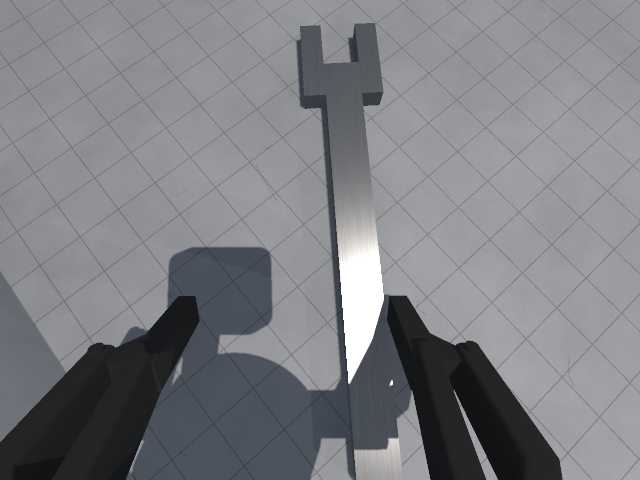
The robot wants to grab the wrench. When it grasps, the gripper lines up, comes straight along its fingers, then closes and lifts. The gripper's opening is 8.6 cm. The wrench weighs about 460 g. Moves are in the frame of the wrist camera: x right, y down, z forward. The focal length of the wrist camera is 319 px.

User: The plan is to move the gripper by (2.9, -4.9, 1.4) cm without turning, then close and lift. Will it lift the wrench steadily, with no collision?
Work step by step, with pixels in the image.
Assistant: Open fingertips: (266, 203) and (439, 203)
Their height above the table: 1.0 cm
Way in: clear.
The fingers overlap it by 0.6 cm from their tips.
Width at the pads: 1.9 cm
Once gripped, the pads press on it about 5° from head-on.
Weight: about 460 g
Center of mass: (352, 205)
The pads can hold that.
Answer: Yes.
